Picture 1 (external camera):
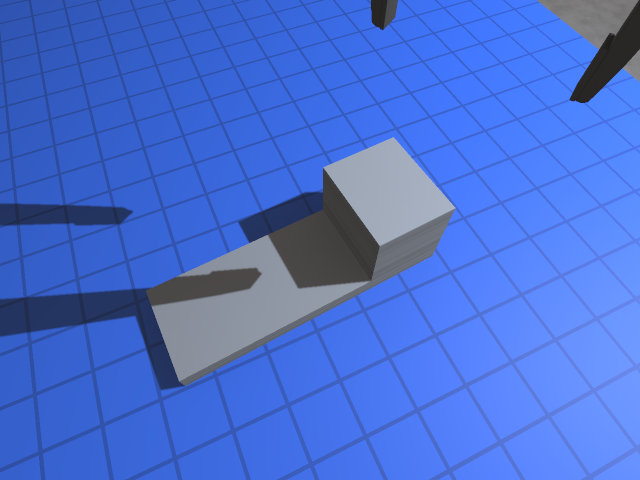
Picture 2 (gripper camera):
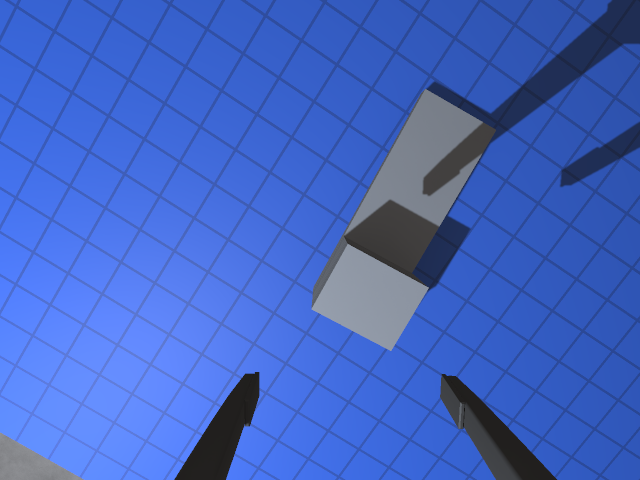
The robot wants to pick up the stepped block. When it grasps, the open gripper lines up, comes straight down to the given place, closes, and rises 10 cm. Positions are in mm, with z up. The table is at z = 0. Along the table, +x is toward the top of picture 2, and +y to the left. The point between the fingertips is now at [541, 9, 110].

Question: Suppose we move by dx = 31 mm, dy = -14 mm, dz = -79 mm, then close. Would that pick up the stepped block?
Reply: No

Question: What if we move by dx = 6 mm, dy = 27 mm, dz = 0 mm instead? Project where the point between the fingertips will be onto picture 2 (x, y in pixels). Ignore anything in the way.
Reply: [269, 366]

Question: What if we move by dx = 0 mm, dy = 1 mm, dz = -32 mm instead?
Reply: [341, 343]
